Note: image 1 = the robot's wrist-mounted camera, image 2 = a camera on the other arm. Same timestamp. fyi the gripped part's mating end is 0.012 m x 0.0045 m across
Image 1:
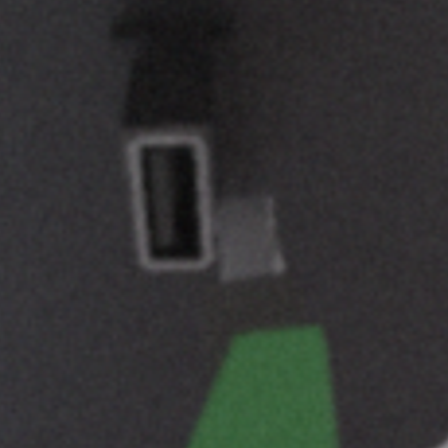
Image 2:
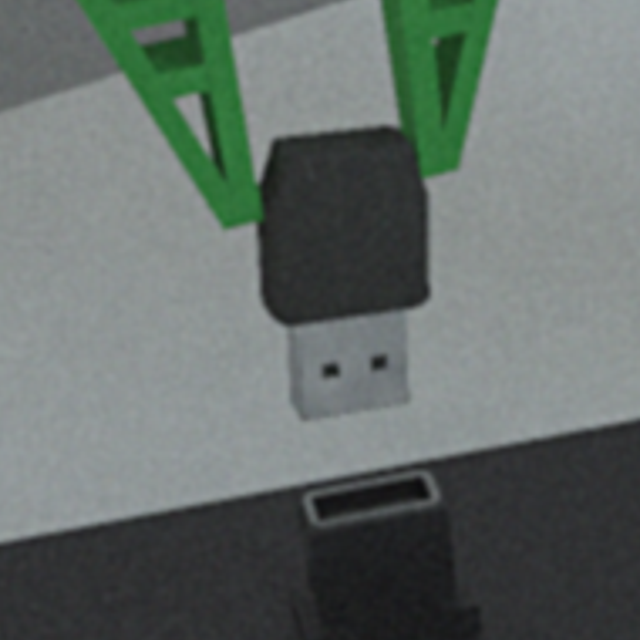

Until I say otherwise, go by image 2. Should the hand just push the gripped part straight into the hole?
No. Tilt the gripped part's tail end 4° left and 5° toward the camera, pivoting on its tip. Turn it 7° clockwise, as seen from its tail end. Shift the gripped part 1.1 mm right and 6.9 mm toward the camera. Then guide it straight in.
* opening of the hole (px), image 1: (171, 204)
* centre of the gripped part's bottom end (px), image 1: (252, 252)
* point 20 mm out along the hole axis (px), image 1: (159, 351)
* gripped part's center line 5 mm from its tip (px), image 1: (256, 293)
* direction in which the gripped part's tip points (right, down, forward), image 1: [-0.10, -0.63, 0.77]
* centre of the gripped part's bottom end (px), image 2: (349, 404)
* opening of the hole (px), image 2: (371, 498)
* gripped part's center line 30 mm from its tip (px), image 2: (340, 144)
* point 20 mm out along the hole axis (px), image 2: (352, 340)
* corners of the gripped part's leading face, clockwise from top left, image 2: (289, 404), (396, 386), (409, 404), (301, 422)
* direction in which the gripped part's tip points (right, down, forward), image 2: [-0.07, 0.86, 0.50]
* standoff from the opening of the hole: 7.8 mm
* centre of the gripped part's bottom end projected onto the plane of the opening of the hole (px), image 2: (357, 463)
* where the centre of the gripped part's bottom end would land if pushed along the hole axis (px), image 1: (251, 200)
